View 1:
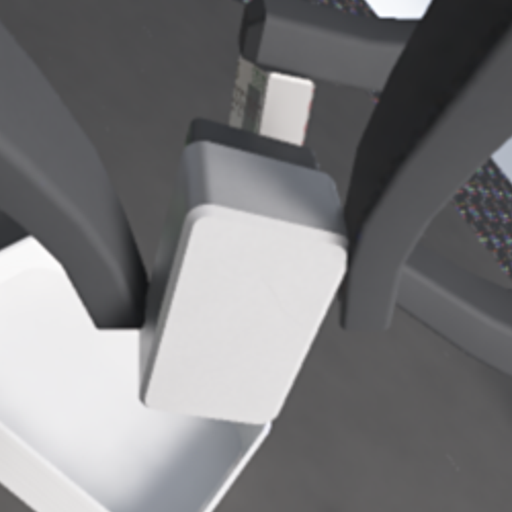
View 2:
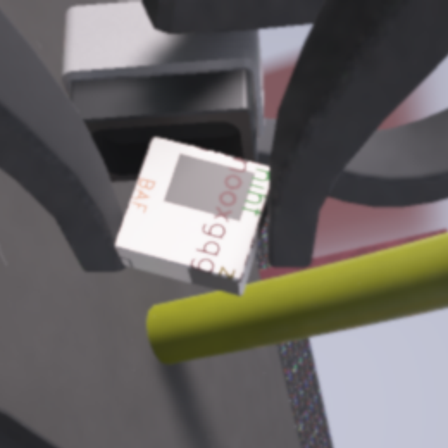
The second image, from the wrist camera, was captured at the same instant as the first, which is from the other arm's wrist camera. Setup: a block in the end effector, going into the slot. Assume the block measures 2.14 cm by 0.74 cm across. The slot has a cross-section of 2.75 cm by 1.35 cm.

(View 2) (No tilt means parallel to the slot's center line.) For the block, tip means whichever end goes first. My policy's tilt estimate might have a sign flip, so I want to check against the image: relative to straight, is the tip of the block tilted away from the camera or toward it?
The tip is tilted toward the camera.

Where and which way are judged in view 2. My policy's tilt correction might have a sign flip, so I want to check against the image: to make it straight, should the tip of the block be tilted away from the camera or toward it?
The tip should be tilted away from the camera.

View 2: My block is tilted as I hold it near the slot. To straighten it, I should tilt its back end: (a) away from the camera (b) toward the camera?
b

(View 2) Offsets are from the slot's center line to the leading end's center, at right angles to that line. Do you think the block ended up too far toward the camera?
Yes

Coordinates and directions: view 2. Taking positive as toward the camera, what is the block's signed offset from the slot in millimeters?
+7.8 mm

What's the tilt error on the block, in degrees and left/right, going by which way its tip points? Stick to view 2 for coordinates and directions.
17° right

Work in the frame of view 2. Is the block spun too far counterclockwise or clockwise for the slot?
Clockwise

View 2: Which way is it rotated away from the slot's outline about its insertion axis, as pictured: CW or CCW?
CW

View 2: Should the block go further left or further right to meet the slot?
left

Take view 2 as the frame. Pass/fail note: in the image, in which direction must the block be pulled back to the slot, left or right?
Left
